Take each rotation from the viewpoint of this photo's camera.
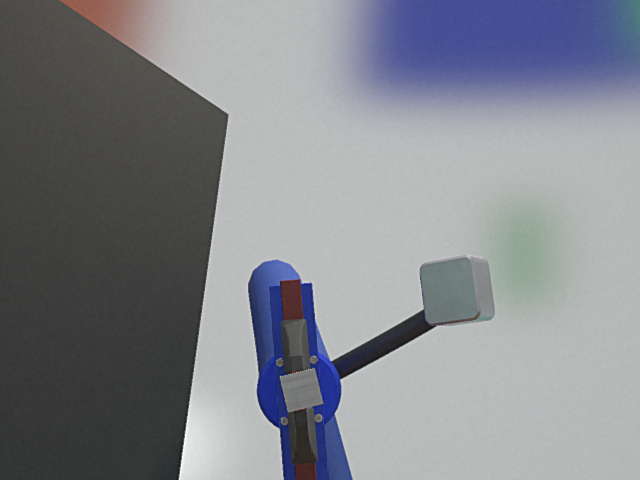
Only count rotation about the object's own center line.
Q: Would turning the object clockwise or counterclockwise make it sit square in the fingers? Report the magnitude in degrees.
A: Clockwise, 9°
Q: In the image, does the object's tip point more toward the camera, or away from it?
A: Toward
